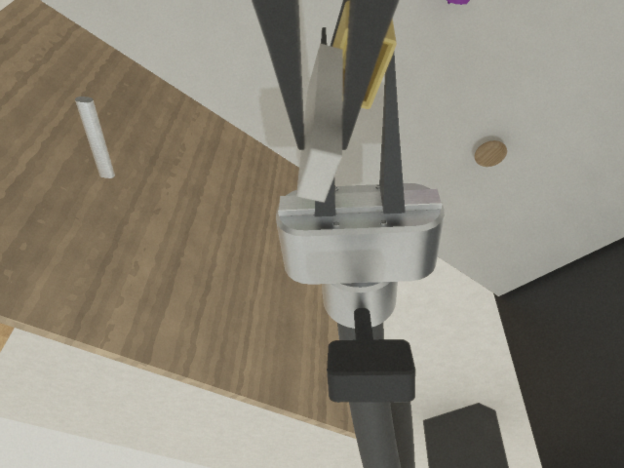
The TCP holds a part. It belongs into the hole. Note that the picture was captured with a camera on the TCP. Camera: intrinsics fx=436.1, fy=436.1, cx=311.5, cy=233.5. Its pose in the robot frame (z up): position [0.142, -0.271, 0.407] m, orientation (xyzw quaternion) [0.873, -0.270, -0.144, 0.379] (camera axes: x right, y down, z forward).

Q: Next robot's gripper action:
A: Shift the part 18 mm to the right. Then guide it straight in.
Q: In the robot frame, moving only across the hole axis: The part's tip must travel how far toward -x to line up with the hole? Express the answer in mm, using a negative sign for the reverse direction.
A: -14
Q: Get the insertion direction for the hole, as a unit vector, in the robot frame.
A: [0.02, 0.01, -1.00]
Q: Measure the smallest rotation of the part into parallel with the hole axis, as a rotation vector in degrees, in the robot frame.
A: [0, 0, 0]
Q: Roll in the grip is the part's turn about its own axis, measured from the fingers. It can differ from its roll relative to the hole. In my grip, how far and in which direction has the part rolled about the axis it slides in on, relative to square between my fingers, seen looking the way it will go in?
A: 15° clockwise
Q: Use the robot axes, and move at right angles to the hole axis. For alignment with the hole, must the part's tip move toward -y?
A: yes
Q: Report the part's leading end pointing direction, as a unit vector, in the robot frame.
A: [0.01, 0.02, -1.00]
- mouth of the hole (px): (358, 71)
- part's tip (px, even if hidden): (324, 69)
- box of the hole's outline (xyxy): [331, 35, 388, 103]
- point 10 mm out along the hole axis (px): (359, 81)
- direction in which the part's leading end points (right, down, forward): [0.05, -0.75, 0.65]
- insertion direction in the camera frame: [0.05, -0.75, 0.66]
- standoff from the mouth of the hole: 0 mm
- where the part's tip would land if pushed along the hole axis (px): (324, 69)
